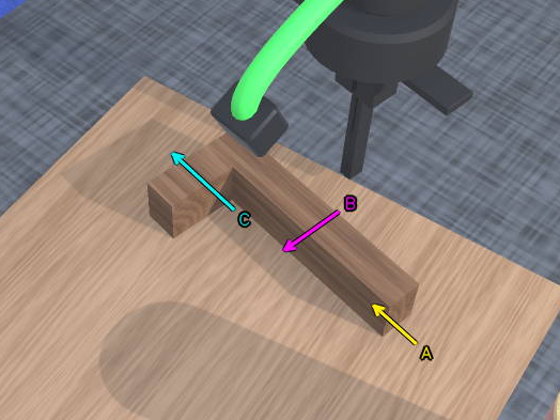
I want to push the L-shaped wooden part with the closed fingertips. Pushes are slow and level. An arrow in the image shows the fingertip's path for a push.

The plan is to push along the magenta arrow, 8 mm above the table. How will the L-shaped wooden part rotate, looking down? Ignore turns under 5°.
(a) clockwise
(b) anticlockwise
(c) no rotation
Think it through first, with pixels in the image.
The push goes from (337, 212) to (285, 249).
In the image, it goes mostly left.
The center of mass is at (278, 218). Projected to the push's height, it's at (278, 226).
The push's line passes below the center of mass.
Pushing left, below the center of mass, turns it clockwise.
Answer: a
